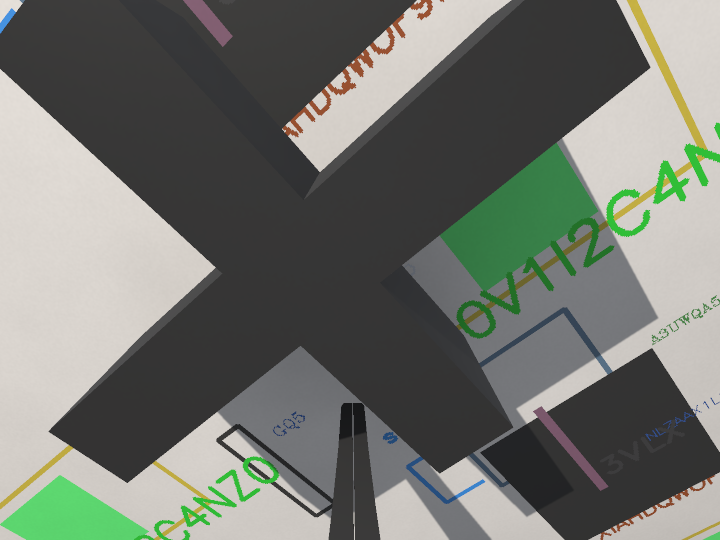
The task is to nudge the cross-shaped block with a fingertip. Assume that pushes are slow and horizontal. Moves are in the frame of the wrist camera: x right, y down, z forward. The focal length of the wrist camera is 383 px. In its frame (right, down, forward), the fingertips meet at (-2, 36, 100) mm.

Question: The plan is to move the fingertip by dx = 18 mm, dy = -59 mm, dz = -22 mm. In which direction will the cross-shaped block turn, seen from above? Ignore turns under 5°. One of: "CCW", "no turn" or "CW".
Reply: CCW

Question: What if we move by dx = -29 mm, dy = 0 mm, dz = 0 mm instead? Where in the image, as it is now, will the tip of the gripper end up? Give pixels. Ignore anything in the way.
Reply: (240, 408)

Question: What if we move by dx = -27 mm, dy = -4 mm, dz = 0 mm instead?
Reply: (249, 392)
